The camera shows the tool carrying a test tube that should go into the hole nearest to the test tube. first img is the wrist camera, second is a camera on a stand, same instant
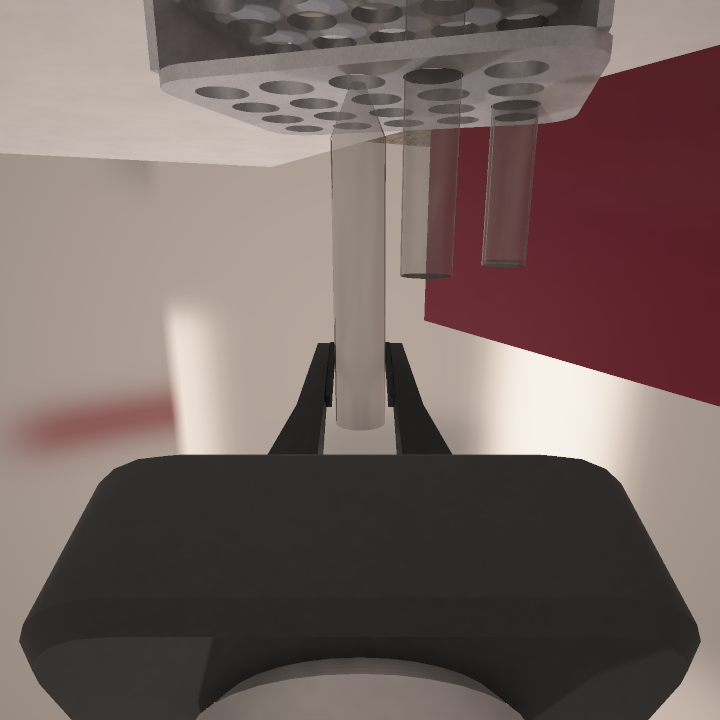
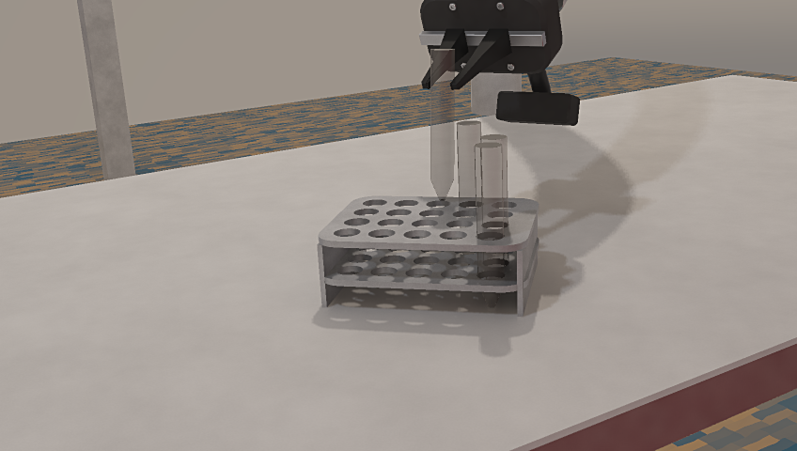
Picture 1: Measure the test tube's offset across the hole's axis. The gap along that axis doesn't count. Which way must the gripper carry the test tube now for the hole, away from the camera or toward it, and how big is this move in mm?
Away from the camera, 4.7 mm.
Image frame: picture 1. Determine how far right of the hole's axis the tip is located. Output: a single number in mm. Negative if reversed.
0.1
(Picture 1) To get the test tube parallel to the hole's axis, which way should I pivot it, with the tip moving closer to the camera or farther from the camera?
Closer
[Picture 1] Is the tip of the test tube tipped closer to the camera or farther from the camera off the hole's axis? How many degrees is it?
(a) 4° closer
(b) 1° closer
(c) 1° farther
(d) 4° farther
d
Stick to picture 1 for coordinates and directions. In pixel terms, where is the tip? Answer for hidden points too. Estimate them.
(357, 83)
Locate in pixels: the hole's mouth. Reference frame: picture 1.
(357, 82)
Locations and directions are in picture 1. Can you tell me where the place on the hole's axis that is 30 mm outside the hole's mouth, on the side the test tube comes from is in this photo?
(357, 198)
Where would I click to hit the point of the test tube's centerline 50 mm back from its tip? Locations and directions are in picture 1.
(359, 275)
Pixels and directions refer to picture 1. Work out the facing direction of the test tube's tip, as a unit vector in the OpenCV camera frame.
[-0.01, -0.98, -0.20]
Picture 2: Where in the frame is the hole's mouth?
(438, 203)
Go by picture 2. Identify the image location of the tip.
(442, 199)
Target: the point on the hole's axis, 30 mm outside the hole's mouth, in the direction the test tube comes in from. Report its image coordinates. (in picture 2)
(436, 157)
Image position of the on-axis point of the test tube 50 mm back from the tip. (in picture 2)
(442, 121)
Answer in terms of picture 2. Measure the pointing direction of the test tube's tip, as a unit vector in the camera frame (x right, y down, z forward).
[0.01, 0.97, 0.24]
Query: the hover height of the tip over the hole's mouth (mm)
1.4 mm
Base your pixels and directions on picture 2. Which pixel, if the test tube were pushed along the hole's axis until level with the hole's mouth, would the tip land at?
(442, 202)
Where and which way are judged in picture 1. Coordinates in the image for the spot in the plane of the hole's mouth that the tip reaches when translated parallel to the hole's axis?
(357, 77)
